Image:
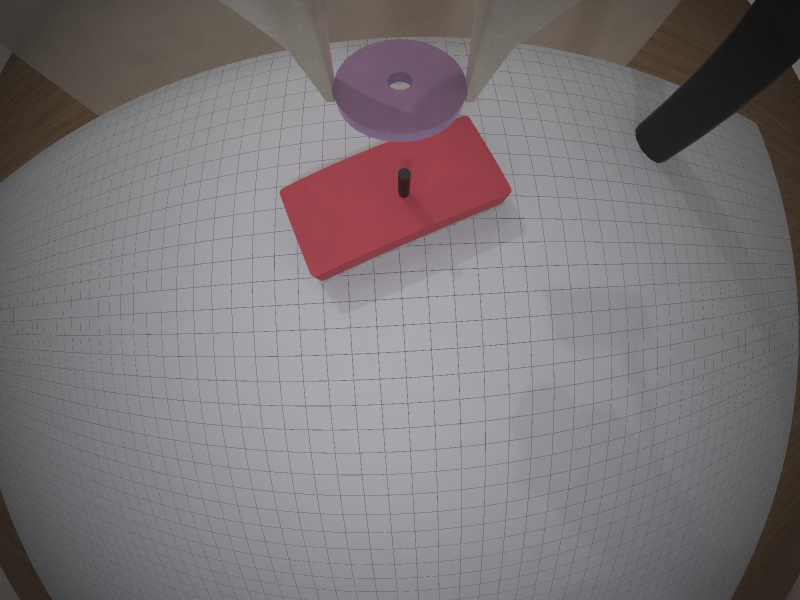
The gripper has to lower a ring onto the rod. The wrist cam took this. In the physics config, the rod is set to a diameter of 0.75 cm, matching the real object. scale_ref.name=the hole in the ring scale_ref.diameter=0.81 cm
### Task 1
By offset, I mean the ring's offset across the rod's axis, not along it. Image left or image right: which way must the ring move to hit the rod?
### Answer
Image right
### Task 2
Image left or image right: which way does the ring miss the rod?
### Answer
Image left
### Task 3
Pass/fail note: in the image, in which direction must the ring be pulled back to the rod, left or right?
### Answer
Right
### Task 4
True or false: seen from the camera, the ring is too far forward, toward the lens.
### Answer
True
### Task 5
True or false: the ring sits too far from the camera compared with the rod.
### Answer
False
